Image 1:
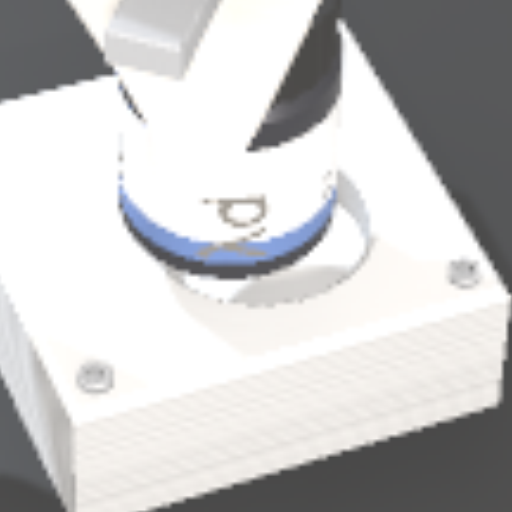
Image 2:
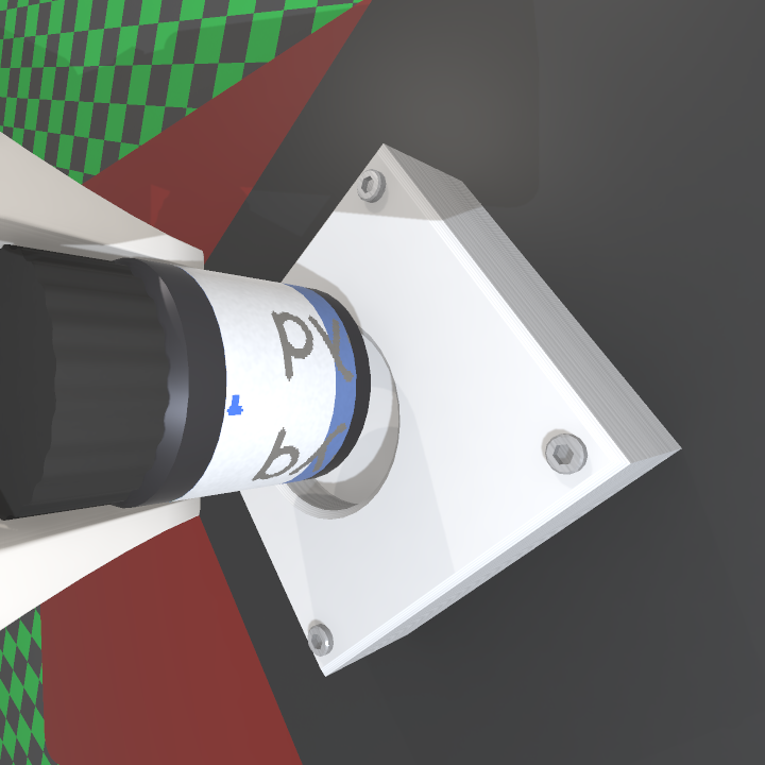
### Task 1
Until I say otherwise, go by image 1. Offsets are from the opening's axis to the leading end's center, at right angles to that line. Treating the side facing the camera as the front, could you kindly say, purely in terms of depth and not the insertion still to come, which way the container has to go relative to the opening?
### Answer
Toward the back
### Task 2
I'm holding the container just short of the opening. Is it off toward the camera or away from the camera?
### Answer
It's off toward the camera.
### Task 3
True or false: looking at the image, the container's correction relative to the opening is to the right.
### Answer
True
